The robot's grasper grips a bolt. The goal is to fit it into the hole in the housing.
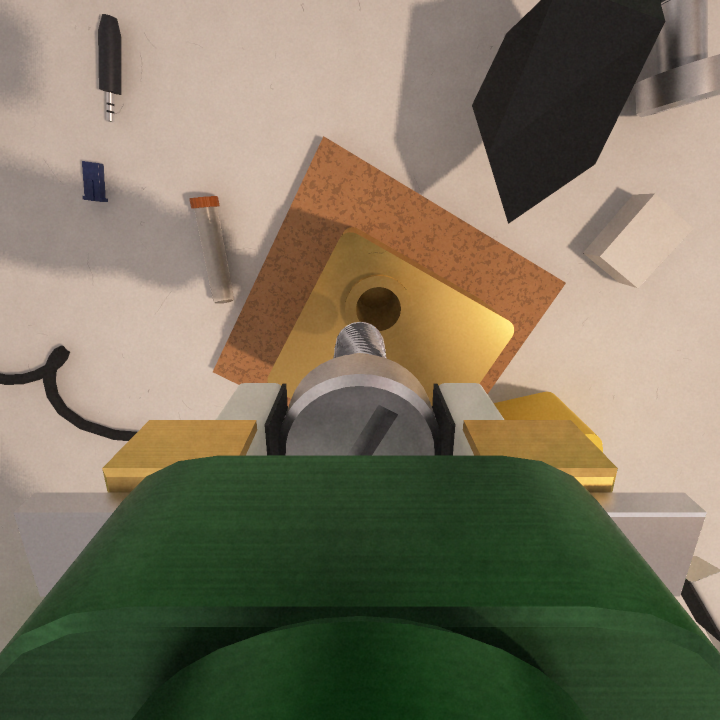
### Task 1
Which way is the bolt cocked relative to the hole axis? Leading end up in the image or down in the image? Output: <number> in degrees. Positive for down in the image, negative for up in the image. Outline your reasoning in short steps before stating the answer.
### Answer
Leading end at (360, 343)
50 mm back along its center line: (360, 392)
If it were straight, that would be at (360, 392)
The difference has a component of 0.0 px up in the image
At about 3.02 px/mm, that's 0.0 / 3.02 = 0.0 mm
Its rear end leans asin(0.0 / 50) = 0° that way
Answer: 0
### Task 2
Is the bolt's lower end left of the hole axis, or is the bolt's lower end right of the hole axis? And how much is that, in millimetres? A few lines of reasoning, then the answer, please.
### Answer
Leading end at (360, 343), hole at (378, 309)
Gap along the axis ≈ 26.2 mm
Pushed straight in, it lands at (360, 327)
Its miss has a component of 18.3 px left
Scale that way ≈ 2.15 px/mm
Offset = 18.3 / 2.15 = 8.5 mm
Answer: Left, 8.5 mm
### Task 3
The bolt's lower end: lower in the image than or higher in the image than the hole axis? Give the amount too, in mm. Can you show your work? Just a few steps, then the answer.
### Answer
Leading end at (360, 343), hole at (378, 309)
Gap along the axis ≈ 26.2 mm
Pushed straight in, it lands at (360, 327)
Its miss has a component of 17.9 px down in the image
Scale that way ≈ 2.09 px/mm
Offset = 17.9 / 2.09 = 8.6 mm
Answer: Lower, 8.6 mm
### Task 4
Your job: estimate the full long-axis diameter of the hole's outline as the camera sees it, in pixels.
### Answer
45 px
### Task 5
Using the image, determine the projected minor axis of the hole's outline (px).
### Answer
44 px
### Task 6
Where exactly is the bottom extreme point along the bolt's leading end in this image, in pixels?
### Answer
(360, 364)
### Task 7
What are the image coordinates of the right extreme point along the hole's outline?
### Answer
(400, 309)
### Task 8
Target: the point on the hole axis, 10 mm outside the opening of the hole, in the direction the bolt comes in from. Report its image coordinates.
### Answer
(379, 314)
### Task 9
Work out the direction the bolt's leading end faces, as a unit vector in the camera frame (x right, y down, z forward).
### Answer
[0.00, -0.33, 0.94]
